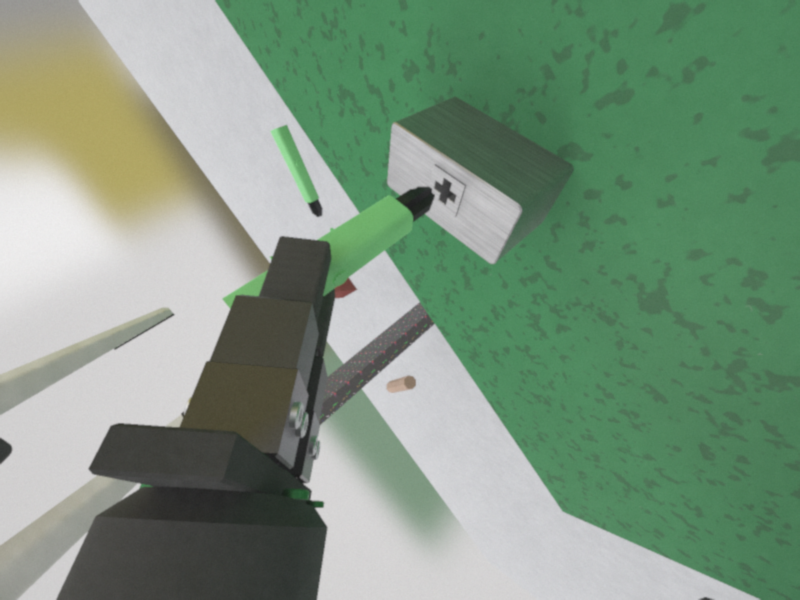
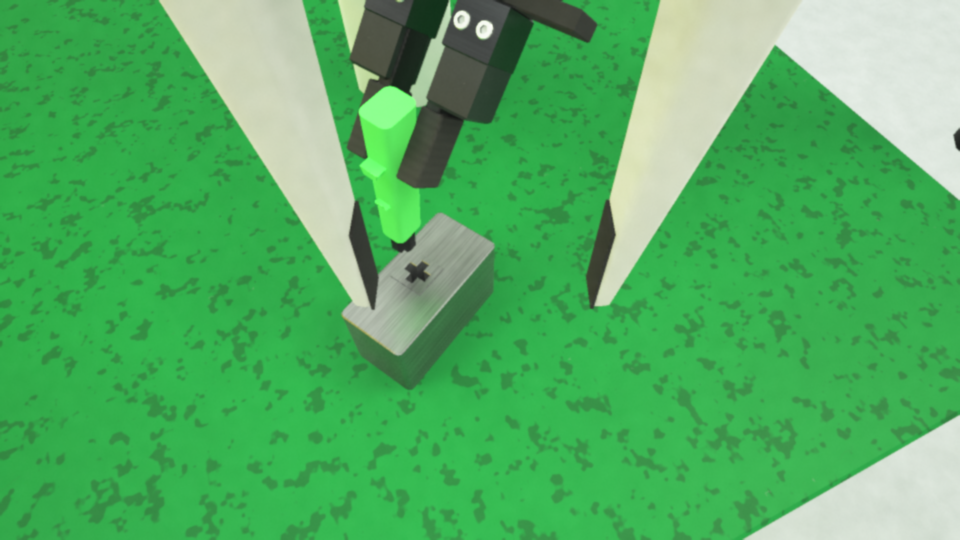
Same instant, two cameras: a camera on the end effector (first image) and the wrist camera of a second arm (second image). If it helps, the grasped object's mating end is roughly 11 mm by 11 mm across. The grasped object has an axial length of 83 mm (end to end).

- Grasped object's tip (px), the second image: [404, 248]
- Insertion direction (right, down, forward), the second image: [0.01, 0.53, 0.85]
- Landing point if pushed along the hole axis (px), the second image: [407, 263]
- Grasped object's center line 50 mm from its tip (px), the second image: [395, 175]
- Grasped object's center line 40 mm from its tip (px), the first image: [351, 246]

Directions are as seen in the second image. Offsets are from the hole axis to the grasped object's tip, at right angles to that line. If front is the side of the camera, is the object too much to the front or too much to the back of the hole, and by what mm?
Too much to the back, 5.4 mm.

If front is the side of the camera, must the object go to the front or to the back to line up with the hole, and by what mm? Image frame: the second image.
To the front, 5.4 mm.
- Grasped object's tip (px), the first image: [430, 192]

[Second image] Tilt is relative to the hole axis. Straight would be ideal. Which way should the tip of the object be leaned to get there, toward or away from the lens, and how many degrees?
Toward the lens, 4.4°
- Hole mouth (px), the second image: [416, 271]
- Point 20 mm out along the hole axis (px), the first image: [412, 212]
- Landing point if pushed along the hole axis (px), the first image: [449, 181]
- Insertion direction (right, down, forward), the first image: [0.70, -0.54, 0.47]
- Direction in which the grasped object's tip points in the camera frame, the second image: [-0.06, 0.48, 0.88]

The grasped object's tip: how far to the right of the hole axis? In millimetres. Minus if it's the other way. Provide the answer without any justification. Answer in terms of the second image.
-3.3

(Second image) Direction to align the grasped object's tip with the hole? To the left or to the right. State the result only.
Right
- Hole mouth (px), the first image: [444, 192]

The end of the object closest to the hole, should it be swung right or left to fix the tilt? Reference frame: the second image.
It should be swung right.

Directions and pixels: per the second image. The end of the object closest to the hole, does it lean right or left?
It leans left.

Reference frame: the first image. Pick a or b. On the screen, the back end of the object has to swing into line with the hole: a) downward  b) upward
b
